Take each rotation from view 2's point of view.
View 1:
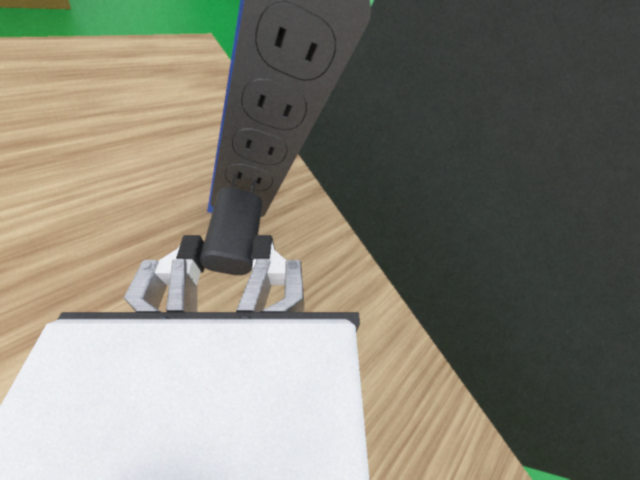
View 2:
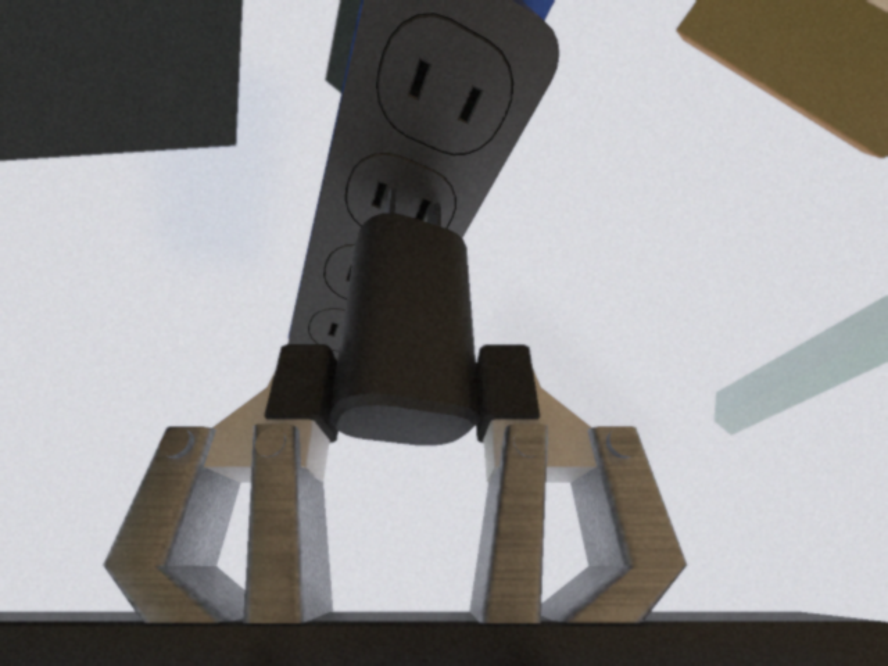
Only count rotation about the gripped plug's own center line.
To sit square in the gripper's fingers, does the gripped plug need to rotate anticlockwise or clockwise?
Anticlockwise
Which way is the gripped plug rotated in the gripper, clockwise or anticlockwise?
Clockwise
